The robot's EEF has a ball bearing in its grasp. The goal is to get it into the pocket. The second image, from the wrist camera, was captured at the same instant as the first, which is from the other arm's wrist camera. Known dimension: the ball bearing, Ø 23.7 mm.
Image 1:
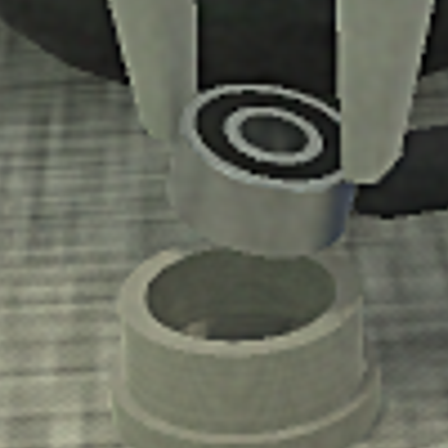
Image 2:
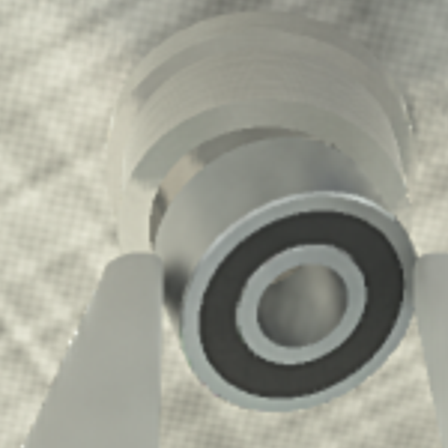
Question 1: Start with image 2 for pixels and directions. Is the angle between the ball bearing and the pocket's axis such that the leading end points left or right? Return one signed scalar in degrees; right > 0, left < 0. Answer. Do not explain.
-15

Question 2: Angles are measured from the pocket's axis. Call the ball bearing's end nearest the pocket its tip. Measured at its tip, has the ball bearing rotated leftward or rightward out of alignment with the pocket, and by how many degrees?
Leftward, 15°

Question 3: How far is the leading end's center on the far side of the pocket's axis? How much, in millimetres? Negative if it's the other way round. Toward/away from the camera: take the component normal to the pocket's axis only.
-5.2

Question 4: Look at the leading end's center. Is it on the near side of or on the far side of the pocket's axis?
Near side

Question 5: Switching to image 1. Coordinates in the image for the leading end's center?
(257, 200)

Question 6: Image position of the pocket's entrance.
(240, 291)

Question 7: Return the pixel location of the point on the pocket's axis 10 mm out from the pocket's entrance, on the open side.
(237, 222)

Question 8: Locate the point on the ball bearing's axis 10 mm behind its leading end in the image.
(273, 136)

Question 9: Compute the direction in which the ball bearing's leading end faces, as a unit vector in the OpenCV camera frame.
[-0.21, 0.86, 0.47]

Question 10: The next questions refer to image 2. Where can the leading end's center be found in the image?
(269, 244)

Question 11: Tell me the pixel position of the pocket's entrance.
(264, 229)

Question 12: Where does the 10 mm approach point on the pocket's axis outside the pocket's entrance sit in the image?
(268, 286)

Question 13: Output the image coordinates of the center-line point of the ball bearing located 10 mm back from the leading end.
(301, 304)

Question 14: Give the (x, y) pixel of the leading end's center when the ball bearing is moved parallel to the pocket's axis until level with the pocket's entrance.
(265, 186)

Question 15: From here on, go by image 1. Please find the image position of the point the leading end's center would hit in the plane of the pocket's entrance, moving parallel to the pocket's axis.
(260, 273)

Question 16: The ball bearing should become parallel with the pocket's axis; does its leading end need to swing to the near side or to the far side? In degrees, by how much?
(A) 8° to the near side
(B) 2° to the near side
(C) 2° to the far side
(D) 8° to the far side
A

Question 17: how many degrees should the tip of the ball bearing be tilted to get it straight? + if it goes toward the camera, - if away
+8°
